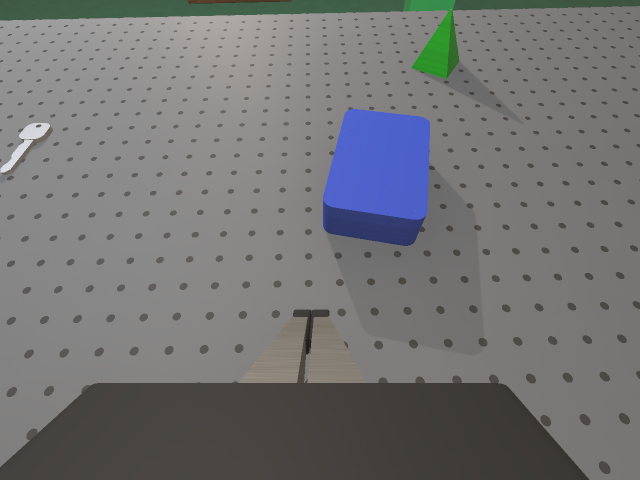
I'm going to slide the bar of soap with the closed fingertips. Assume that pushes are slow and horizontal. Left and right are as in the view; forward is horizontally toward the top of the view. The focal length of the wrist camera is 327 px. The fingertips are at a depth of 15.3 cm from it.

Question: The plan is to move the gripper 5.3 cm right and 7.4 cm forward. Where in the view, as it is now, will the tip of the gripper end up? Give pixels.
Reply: [402, 194]

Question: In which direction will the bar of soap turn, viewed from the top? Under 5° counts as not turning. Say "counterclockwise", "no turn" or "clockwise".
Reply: counterclockwise
